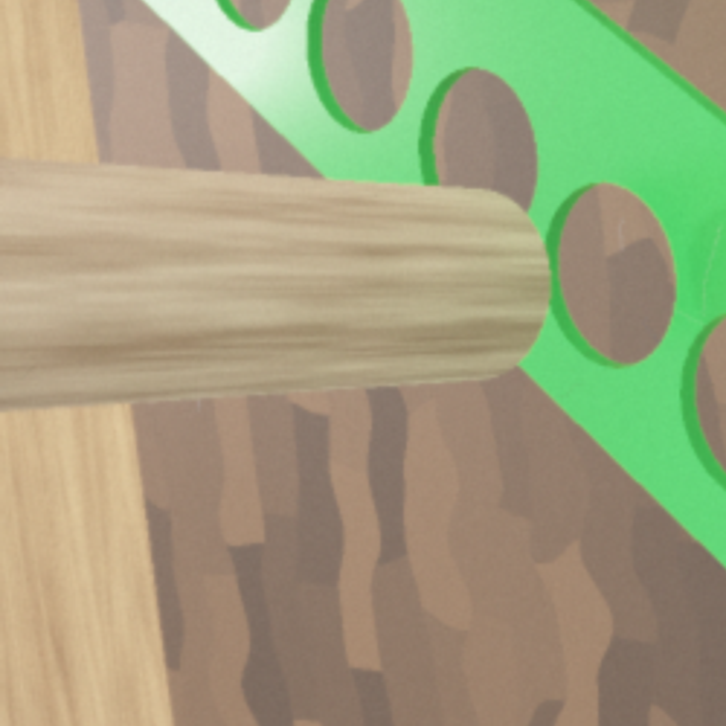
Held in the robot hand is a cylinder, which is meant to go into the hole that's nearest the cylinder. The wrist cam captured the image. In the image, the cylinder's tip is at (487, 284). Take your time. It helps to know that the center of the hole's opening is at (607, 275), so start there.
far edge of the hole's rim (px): (544, 285)
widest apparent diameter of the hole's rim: 187 px
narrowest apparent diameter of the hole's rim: 131 px
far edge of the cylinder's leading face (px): (429, 292)
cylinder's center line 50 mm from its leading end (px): (133, 284)
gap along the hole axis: 13.4 mm
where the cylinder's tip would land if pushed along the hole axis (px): (569, 271)
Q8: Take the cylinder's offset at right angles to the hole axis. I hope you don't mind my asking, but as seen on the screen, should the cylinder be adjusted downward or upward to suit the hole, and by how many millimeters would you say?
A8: Downward, 1.3 mm
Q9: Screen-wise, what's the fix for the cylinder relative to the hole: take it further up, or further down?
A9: Take it further down on the screen.
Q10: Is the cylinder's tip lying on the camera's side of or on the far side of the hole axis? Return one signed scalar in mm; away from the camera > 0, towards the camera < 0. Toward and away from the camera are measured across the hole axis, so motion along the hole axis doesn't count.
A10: 6.9
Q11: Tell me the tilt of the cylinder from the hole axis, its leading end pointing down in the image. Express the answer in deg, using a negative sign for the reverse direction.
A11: 6
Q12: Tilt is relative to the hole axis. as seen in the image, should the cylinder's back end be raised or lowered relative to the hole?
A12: it should be lowered.
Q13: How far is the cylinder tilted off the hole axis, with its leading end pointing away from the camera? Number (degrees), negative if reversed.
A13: 8
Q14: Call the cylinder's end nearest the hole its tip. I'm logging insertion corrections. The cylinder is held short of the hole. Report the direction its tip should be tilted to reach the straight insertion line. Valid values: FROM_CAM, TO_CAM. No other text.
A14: TO_CAM
